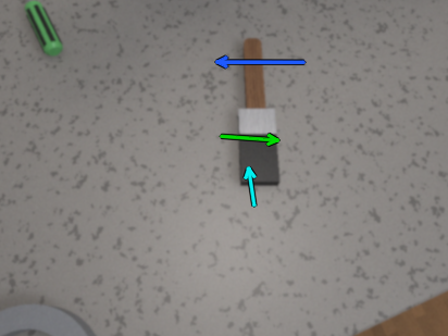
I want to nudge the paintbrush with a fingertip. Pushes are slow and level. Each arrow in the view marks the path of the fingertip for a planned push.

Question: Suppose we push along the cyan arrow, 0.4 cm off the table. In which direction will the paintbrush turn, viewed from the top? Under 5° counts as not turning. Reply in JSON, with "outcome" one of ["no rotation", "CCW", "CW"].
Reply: {"outcome": "no rotation"}
